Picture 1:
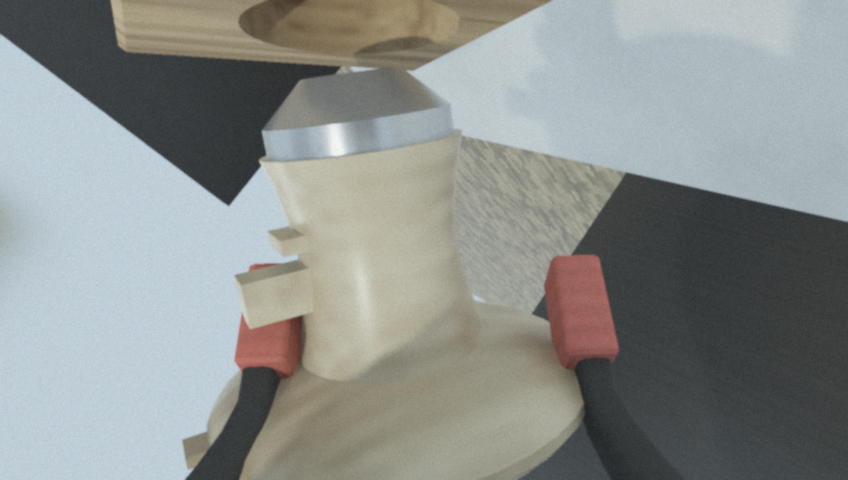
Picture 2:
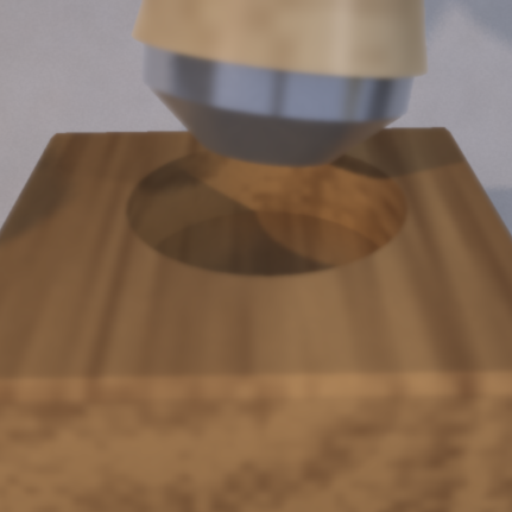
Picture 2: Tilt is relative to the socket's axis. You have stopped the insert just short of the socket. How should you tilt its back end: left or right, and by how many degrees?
Left, 7.0°

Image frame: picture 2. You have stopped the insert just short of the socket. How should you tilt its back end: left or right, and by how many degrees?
Left, 7.0°

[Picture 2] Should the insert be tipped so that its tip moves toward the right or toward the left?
Its tip should move toward the right.

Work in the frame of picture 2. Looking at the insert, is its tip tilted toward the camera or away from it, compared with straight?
toward

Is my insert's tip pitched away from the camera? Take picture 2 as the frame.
No.
